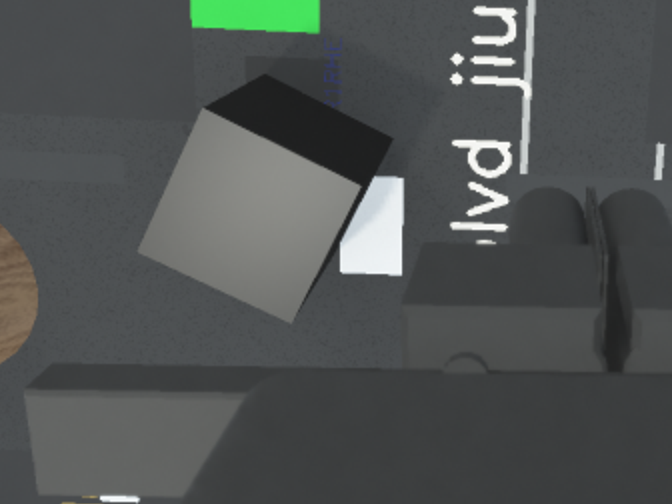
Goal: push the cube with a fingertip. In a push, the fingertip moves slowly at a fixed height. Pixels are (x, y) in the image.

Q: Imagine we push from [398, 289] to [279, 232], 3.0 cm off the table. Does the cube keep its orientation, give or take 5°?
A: No
